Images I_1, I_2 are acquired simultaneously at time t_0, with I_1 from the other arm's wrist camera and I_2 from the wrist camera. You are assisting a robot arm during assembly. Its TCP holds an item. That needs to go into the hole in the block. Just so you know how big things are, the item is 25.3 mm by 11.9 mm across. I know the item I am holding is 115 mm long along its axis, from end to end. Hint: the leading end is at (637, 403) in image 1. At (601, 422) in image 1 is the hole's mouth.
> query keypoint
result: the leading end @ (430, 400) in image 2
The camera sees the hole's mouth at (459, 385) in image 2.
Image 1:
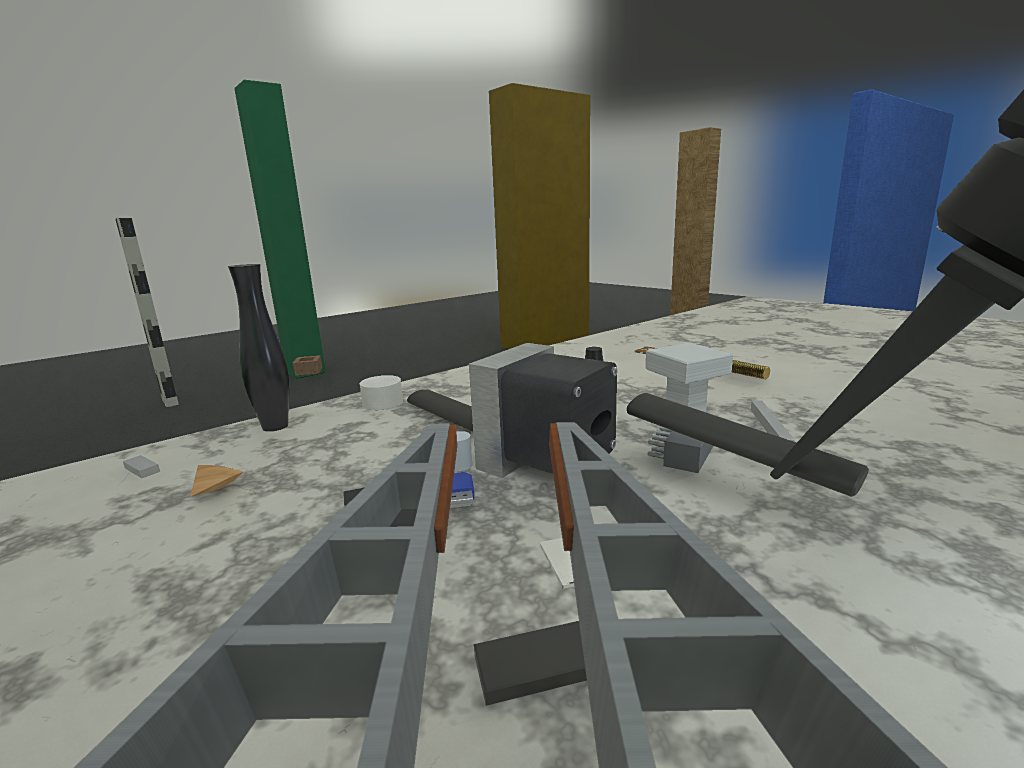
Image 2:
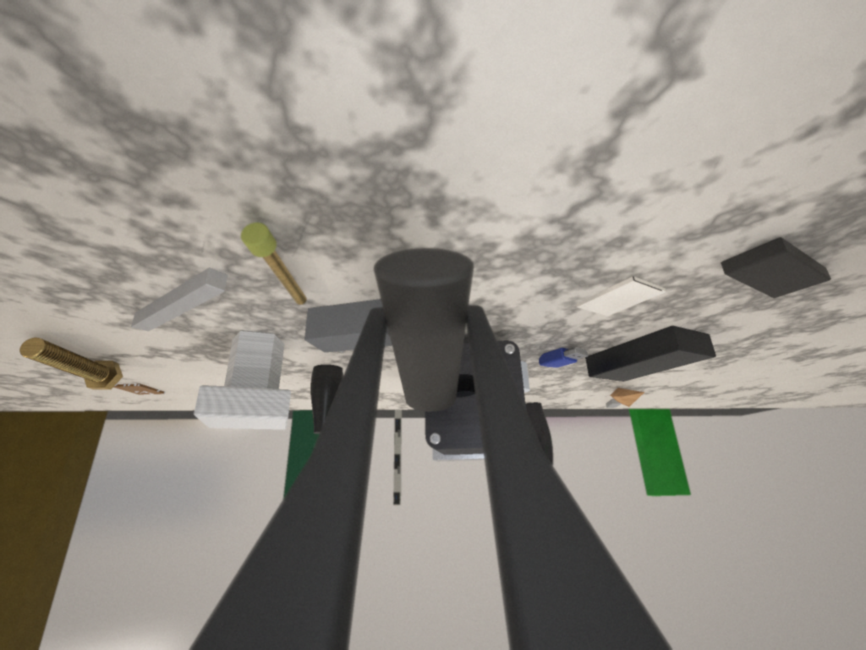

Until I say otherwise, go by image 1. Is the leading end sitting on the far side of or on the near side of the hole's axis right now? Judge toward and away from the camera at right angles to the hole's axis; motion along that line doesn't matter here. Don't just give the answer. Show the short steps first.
Image 1: leading end at (637, 403), hole at (601, 422)
Image 2: leading end at (430, 400), hole at (459, 385)
Let g be the gap along the axis, d the offset away from image 1's camera, and s the offset downward in image 1
s ≈ -15.4 mm
In image 1 it looks 17.9 mm out along the axis: 0.9 g + 0.43 d + 0.01 s = 17.9
In image 2 it looks -16.4 mm across the axis (right is positive): -0.78 d + 0.62 s = -16.4
Solving: g = 15.9 mm, d = 8.8 mm
Answer: far side
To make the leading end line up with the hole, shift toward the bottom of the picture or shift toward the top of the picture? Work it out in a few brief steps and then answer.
Leading end at (637, 403), hole at (601, 422)
Gap along the axis ≈ 15.9 mm
Pushed straight in, it lands at (612, 398)
Its miss has a component of 25.9 px toward the top of the picture
Scale that way ≈ 1.68 px/mm
Offset = 25.9 / 1.68 = 15.4 mm
Answer: down
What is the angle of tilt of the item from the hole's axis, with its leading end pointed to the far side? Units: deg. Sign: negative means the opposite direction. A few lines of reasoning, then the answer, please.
If it were straight, the item would be seen about 68° from end-on
It's seen about 64° from end-on
Its tail end leans 68 - 64 = 4° to the near side, so its leading end points to the far side
Answer: 4
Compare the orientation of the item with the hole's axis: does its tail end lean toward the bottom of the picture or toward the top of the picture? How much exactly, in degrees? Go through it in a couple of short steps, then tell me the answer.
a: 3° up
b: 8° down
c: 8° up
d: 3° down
Leading end at (637, 403)
50 mm back along its center line: (720, 432)
If it were straight, that would be at (726, 419)
The difference has a component of 13.6 px toward the bottom of the picture
At about 1.91 px/mm, that's 13.6 / 1.91 = 7.1 mm
Its tail end leans asin(7.1 / 50) = 8° that way, so its leading end points toward the top of the picture
Answer: b
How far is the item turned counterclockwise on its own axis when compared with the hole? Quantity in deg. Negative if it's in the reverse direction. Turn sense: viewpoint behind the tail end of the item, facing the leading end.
0
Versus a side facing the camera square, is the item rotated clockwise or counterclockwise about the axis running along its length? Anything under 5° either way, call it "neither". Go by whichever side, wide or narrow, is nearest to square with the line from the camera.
counterclockwise
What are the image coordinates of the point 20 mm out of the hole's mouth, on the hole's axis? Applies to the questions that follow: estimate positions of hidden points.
(633, 429)
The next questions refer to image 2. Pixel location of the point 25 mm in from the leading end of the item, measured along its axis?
(429, 384)
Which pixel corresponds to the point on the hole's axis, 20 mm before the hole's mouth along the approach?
(456, 376)
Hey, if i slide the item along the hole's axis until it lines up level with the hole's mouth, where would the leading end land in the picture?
(434, 406)
